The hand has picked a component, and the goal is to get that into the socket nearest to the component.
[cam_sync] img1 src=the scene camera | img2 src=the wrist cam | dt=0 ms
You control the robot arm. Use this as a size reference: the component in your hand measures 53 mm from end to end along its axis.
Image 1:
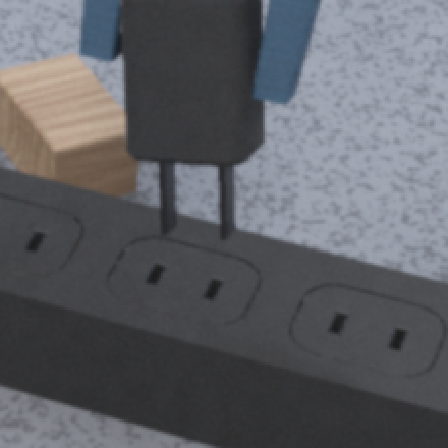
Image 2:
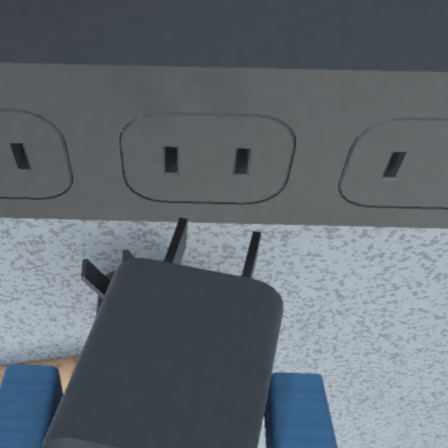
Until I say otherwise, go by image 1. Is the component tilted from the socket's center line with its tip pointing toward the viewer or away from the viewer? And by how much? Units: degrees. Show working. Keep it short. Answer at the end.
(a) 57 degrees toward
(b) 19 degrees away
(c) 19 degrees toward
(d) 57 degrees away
If it were straight, the component would be seen about 52° from end-on
It's seen about 71° from end-on
Its back end leans 71 - 52 = 19° away from the viewer, so its tip points toward the viewer
So: c
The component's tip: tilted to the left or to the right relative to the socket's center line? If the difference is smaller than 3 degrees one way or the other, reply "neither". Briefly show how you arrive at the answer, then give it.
Tip at [198, 233]
30 mm back along its center line: [194, 94]
If it were straight, that would be at [210, 115]
The difference has a component of 18.6 px to the left
At about 4.98 px/mm, that's 18.6 / 4.98 = 3.7 mm
Its back end leans asin(3.7 / 30) = 7° that way, so its tip points to the right
So: right
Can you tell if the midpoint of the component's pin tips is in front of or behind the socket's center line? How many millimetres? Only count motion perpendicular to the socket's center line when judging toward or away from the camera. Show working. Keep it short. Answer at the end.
Image 1: tip at [198, 233], socket at [184, 280]
Image 2: tip at [219, 237], socket at [206, 162]
Let g be the gap along the axis, d the offset away from image 1's camera, and s the offset to the right in image 1
s ≈ 1.9 mm
In image 1 it looks 9.9 mm out along the axis: 0.78 g + 0.63 d = 9.9
In image 2 it looks 12.5 mm out along the axis: 0.78 g - 0.61 d - 0.14 s = 12.5
Solving: g = 14.6 mm, d = -2.3 mm
So: 2.3 mm in front
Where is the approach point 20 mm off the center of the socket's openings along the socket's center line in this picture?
[191, 205]
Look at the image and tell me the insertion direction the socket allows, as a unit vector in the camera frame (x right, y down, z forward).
[-0.02, 0.81, 0.59]
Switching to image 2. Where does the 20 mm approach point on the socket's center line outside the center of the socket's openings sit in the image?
[204, 259]
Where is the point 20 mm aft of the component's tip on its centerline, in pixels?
[194, 319]
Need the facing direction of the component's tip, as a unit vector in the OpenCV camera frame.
[0.23, -0.76, 0.61]
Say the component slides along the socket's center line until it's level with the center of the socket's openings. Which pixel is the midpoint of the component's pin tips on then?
[219, 169]
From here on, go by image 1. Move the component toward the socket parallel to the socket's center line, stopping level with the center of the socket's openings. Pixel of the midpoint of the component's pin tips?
[192, 288]
